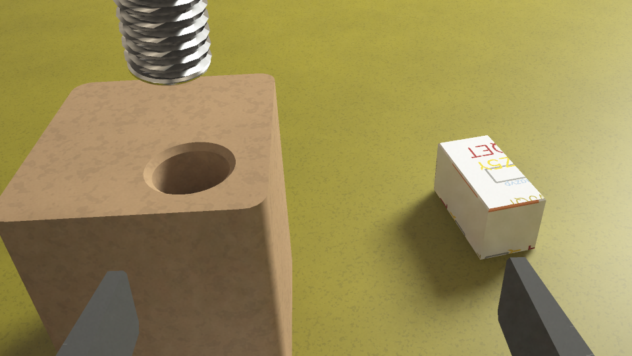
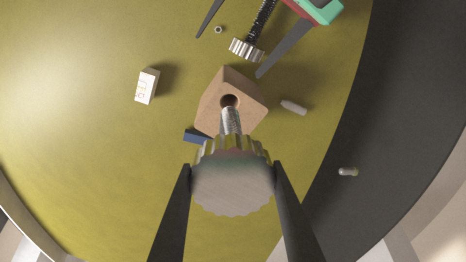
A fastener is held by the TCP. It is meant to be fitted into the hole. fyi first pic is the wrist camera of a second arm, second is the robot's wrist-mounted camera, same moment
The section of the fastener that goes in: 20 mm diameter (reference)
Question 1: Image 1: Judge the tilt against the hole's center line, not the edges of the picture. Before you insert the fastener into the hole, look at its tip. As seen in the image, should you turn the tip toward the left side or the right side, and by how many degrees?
The right side, 4 degrees

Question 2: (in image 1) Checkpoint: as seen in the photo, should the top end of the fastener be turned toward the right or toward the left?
left

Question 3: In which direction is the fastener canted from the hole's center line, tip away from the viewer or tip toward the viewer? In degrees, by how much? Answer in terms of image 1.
away, 9°

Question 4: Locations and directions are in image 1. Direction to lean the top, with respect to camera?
Away from the camera.

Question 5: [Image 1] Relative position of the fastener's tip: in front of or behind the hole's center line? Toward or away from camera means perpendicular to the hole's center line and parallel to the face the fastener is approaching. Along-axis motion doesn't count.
behind

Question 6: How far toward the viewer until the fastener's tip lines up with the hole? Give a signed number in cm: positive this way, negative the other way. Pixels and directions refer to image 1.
0.10

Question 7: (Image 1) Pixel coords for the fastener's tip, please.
[170, 64]

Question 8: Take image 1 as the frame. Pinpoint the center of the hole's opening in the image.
[189, 166]

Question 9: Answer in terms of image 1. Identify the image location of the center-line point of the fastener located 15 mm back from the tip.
[162, 5]

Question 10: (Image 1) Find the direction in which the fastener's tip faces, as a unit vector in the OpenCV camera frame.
[-0.06, 0.73, 0.69]

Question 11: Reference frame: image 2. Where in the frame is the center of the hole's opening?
[229, 102]

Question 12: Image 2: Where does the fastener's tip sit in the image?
[229, 114]

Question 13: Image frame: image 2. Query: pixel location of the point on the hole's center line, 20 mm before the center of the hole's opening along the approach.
[230, 110]

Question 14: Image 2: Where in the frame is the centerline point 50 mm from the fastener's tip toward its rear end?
[230, 133]

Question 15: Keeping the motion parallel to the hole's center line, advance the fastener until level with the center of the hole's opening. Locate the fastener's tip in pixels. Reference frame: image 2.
[229, 103]

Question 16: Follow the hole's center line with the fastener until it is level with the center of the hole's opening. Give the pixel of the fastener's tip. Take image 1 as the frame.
[191, 164]
